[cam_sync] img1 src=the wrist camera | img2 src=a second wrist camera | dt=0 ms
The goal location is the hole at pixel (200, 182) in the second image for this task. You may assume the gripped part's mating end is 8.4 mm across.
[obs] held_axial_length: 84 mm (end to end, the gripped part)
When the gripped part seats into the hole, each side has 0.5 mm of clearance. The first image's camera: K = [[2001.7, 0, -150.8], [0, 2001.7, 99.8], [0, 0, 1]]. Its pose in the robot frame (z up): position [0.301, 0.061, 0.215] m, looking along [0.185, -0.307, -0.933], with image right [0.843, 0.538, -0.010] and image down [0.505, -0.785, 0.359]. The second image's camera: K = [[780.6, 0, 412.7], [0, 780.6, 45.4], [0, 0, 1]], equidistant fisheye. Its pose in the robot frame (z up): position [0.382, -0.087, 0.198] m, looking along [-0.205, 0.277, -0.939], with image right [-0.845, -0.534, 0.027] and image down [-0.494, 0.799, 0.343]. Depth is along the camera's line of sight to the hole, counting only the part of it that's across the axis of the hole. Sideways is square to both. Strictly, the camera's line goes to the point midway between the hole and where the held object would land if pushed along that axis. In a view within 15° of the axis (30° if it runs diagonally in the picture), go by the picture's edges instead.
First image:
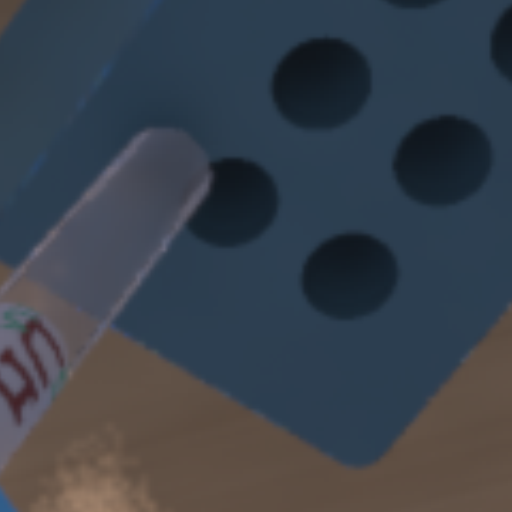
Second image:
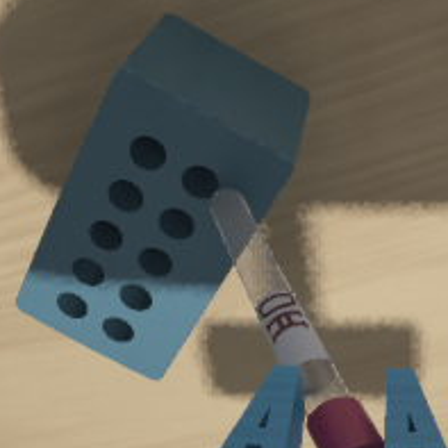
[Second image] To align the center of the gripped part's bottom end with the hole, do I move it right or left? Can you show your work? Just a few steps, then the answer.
Tip at (226, 202), hole at (200, 182)
Gap along the axis ≈ 1.7 mm
Pushed straight in, it lands at (227, 198)
Its miss has a component of 31.4 px right
Scale that way ≈ 4.19 px/mm
Offset = 31.4 / 4.19 = 7.5 mm
So: left
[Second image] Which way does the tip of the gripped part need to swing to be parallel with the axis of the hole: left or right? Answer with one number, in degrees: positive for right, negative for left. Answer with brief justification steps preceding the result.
Tip at (226, 202)
50 mm back along its center line: (290, 333)
If it were straight, that would be at (178, 342)
The difference has a component of 101.4 px right
At about 5.43 px/mm, that's 101.4 / 5.43 = 18.7 mm
Its back end leans asin(18.7 / 50) = 22° that way, so its tip points left
So: 22
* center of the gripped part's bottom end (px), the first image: (169, 166)
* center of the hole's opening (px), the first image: (229, 203)
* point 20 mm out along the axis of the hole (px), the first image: (268, 298)
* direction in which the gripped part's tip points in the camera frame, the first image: [0.41, -0.31, 0.85]
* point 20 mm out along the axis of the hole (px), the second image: (180, 228)
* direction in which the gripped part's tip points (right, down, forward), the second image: [-0.43, -0.32, 0.84]
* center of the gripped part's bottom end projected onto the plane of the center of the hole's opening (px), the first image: (167, 159)
